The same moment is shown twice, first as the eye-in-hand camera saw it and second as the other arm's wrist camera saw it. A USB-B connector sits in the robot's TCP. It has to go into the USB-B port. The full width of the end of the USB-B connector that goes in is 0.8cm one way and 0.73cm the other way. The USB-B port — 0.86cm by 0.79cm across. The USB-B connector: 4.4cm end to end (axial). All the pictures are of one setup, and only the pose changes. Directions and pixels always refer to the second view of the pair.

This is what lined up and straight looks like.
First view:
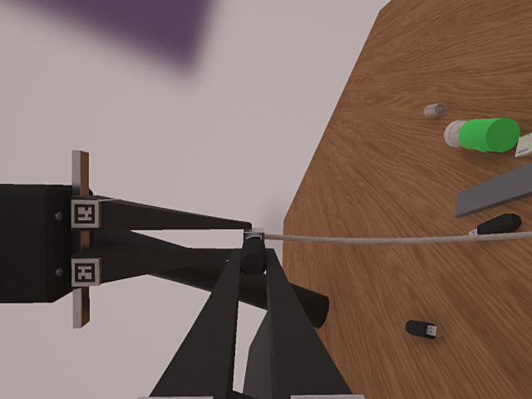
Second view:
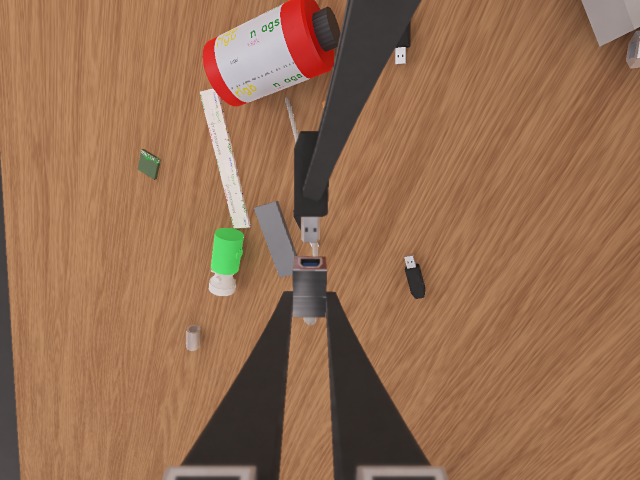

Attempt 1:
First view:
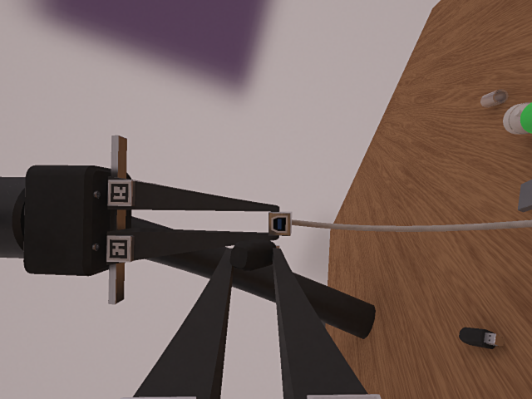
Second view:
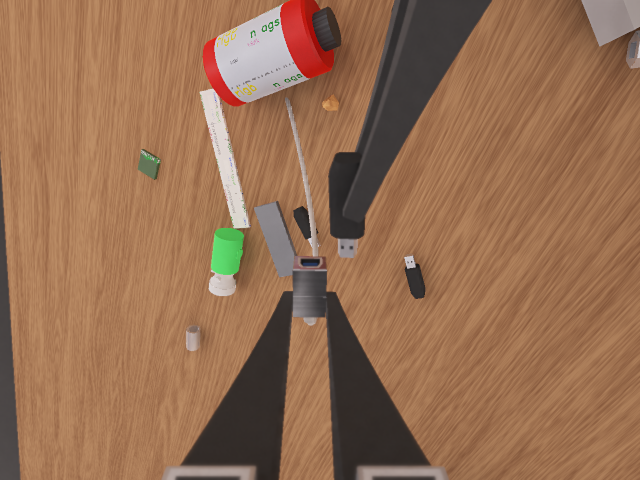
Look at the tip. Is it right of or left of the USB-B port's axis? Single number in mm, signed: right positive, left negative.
15.9
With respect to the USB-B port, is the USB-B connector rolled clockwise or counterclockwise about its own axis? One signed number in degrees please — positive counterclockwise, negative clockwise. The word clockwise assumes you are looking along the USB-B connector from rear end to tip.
-8
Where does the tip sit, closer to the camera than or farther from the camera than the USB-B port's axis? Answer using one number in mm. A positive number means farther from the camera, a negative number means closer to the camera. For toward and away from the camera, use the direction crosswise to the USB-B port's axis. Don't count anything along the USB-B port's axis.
-2.0

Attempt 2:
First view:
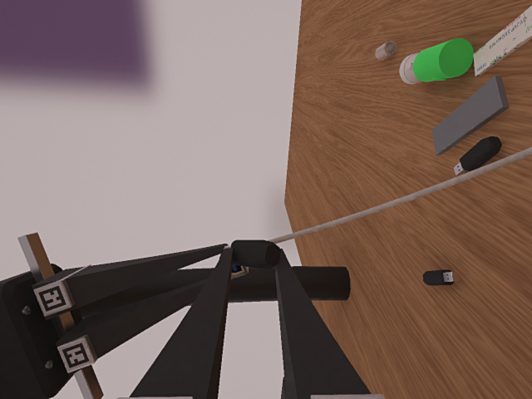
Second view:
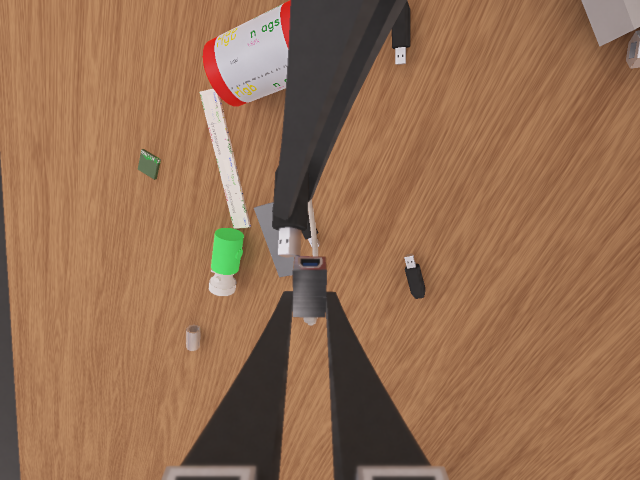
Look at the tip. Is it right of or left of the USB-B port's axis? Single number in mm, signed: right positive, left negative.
-9.6
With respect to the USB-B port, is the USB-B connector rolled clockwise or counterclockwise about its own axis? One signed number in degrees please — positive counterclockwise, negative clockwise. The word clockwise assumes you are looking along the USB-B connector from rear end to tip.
-34
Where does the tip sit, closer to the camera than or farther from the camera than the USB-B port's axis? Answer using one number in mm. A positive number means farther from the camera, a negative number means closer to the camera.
0.8

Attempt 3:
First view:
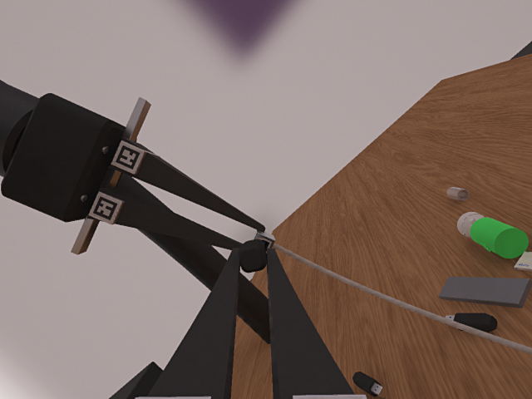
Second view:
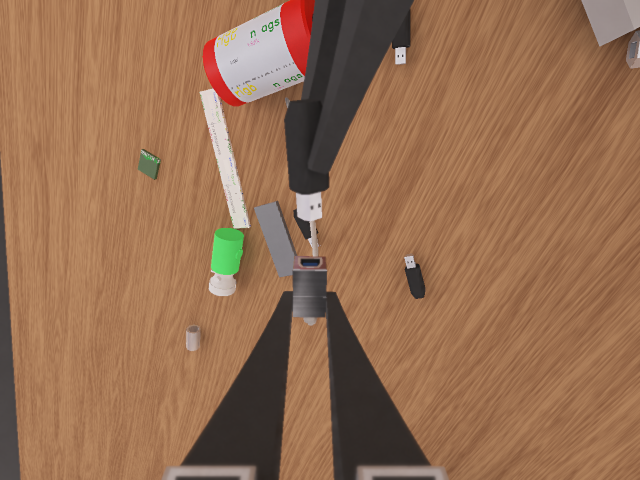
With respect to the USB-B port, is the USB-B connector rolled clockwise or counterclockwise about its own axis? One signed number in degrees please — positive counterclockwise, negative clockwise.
36
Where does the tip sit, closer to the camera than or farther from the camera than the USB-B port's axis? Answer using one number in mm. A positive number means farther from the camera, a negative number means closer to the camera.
-5.1

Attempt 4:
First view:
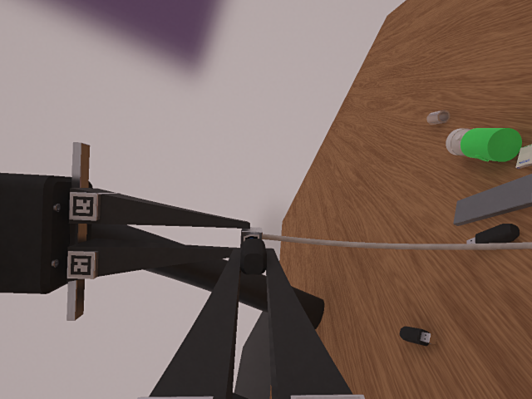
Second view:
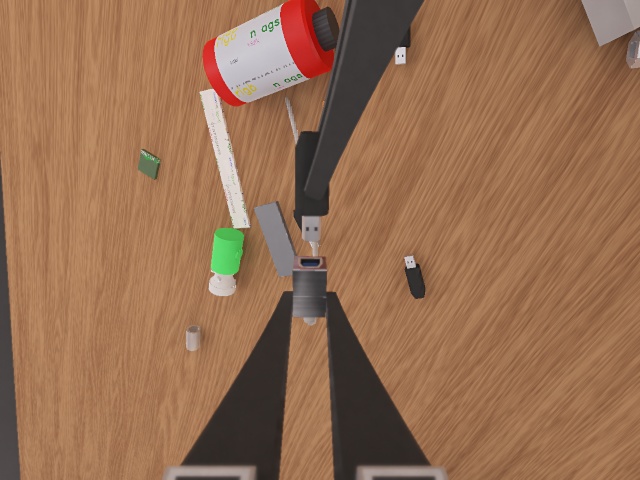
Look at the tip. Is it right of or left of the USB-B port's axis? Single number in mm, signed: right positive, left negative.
0.3
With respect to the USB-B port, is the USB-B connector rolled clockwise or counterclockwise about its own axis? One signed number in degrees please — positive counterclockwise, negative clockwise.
2
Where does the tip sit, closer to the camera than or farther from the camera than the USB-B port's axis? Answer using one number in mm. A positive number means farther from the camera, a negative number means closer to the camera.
1.7

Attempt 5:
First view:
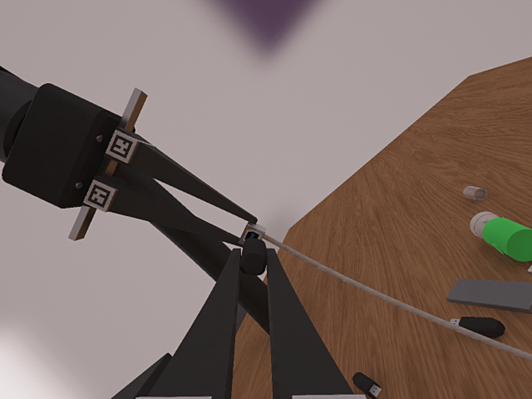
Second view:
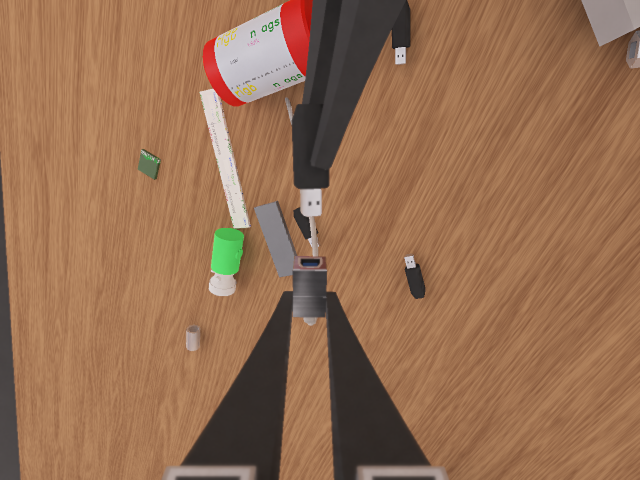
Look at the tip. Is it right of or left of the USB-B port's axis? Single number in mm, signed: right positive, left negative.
0.4
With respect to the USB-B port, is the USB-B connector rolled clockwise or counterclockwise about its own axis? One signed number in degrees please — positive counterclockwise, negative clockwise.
15
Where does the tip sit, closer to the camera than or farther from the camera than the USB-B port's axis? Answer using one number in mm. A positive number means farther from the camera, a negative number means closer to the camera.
3.6
